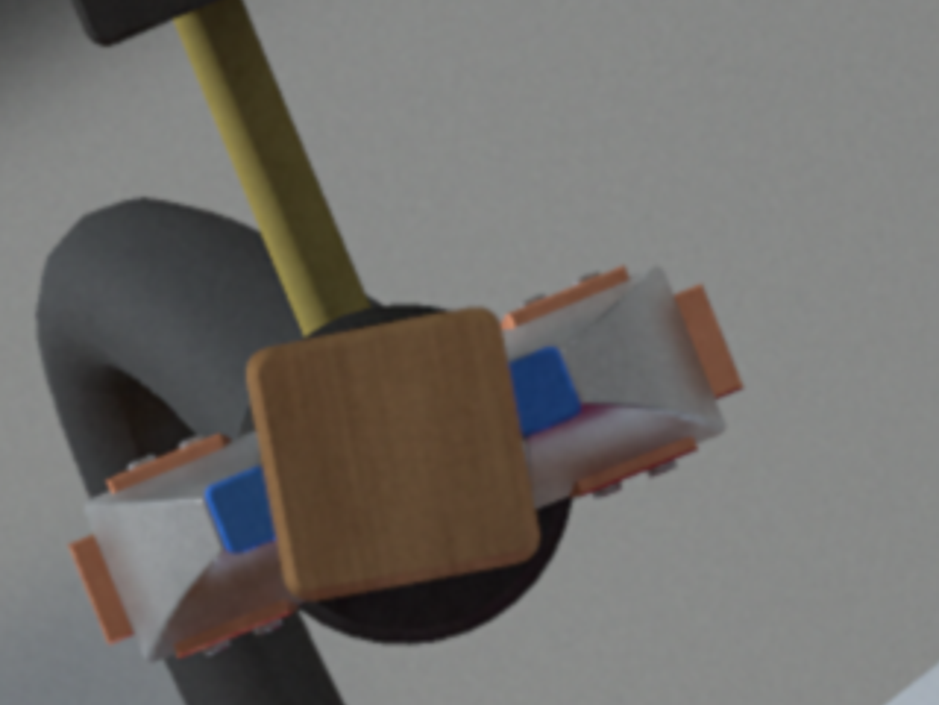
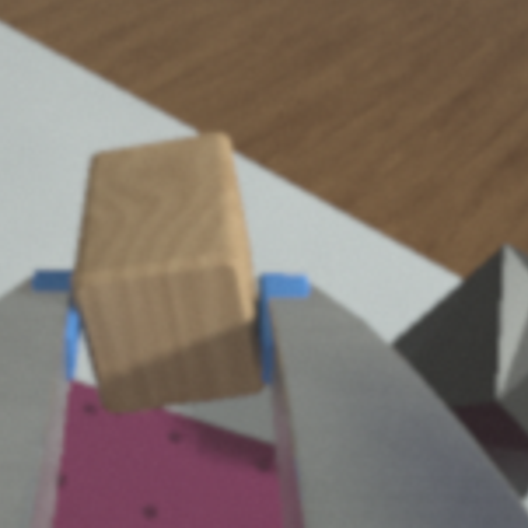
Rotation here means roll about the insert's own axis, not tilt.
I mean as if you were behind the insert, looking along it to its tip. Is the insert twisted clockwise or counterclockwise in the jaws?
Counterclockwise

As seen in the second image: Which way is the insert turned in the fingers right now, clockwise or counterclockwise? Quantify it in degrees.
Counterclockwise, 11°
